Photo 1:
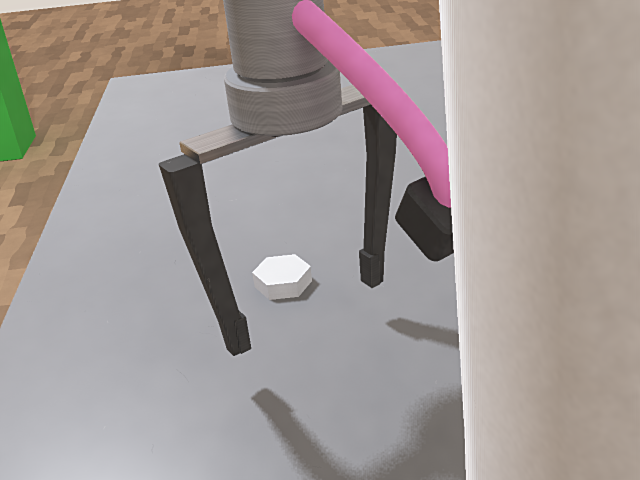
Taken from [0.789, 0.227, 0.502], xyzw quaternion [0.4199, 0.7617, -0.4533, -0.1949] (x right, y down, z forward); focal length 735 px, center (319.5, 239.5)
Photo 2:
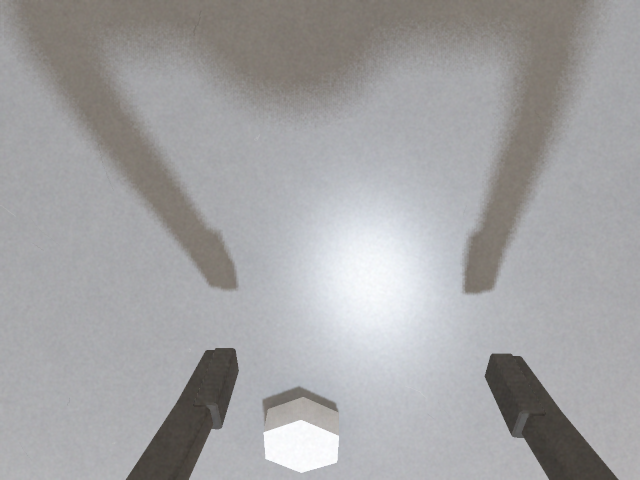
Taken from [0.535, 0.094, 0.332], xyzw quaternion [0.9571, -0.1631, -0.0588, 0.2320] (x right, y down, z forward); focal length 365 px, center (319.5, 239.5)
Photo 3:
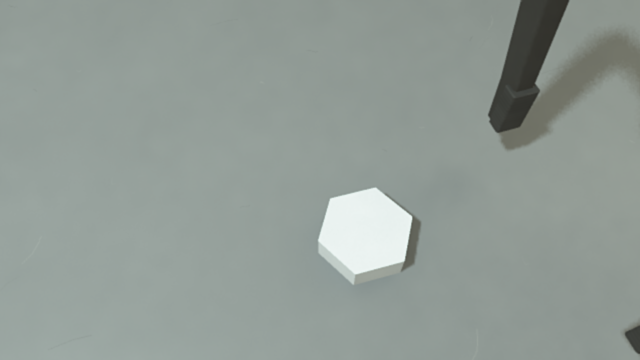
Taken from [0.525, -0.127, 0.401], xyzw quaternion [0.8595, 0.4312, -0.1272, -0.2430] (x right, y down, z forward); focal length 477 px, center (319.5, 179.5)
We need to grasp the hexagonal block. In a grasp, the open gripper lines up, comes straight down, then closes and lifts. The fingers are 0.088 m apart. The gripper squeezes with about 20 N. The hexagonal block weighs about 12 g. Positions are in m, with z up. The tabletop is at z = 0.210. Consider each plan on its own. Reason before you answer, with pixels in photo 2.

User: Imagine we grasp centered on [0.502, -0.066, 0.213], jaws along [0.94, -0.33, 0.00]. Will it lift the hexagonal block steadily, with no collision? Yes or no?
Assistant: Open fingertips: [285, 418] and [465, 423]
Their height above the table: 0.003 m
Way in: a finger hits the hexagonal block at [269, 442].
Answer: No

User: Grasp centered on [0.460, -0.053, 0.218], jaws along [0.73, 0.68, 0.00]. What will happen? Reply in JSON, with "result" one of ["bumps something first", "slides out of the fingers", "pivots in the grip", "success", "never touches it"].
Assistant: Open fingertips: [252, 475] and [328, 373]
Their height above the table: 0.008 m
Way in: clear.
The fingers overlap it by 0.004 m from their tips.
Width at the pads: 0.035 m
Once gripped, the pads press on it head-on.
Weight: about 12 g
Center of mass: [302, 435], 0.010 m horizontally from the middle of where it's gripped
The pads can hold that.
Answer: {"result": "success"}

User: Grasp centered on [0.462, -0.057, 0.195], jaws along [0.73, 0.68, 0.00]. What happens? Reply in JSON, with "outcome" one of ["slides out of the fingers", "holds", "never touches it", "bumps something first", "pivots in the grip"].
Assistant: Open fingertips: [265, 439] and [335, 342]
Their height above the table: -0.015 m
Way in: a finger hits the table at [248, 466].
Answer: {"outcome": "bumps something first"}
